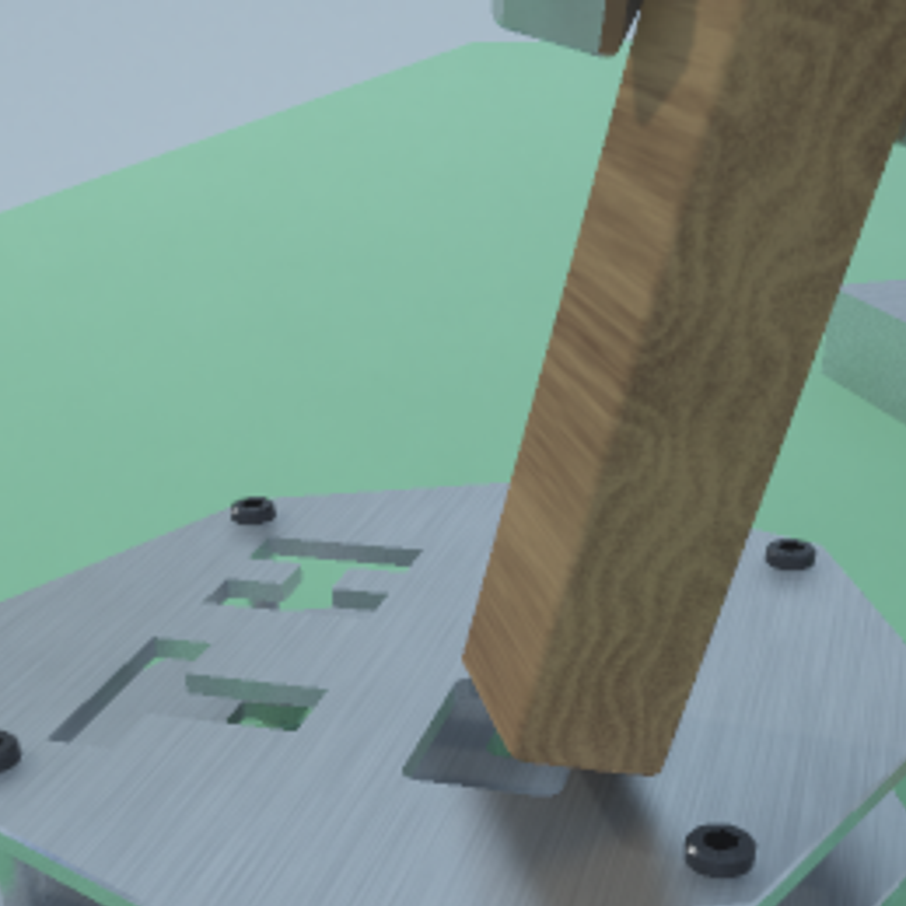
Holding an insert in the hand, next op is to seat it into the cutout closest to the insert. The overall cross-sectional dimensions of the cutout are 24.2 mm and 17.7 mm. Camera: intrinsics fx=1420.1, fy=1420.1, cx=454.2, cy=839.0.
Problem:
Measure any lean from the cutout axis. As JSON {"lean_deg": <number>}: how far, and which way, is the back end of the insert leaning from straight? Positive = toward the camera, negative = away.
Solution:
{"lean_deg": -4}
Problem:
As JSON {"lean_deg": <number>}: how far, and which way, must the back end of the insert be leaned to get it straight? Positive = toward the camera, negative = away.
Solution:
{"lean_deg": 4}
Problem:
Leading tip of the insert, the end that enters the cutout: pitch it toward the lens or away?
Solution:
Away
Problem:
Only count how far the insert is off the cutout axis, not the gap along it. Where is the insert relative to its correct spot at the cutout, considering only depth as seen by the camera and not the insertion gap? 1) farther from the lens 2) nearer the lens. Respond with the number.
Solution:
2
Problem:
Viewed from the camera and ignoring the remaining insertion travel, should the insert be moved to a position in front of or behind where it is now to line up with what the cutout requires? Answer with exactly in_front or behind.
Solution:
behind
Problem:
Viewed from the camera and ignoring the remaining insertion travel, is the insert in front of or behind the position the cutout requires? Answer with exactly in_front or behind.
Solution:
in_front
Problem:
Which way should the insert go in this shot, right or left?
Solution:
It should go left.
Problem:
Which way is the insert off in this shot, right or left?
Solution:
It's off to the right.
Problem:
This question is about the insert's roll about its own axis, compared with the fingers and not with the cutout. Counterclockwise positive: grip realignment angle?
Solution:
-29°
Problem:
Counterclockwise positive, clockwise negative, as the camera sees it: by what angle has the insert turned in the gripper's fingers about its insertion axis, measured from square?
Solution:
29°
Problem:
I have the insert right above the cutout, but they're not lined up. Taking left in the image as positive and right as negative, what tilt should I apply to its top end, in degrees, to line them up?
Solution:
16°
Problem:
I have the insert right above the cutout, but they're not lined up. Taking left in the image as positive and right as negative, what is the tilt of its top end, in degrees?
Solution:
-16°
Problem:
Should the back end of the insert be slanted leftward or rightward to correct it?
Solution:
It should be slanted leftward.
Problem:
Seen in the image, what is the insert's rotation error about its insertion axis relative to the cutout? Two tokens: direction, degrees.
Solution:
anticlockwise 29
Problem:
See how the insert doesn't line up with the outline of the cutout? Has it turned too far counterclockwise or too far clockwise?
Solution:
counterclockwise
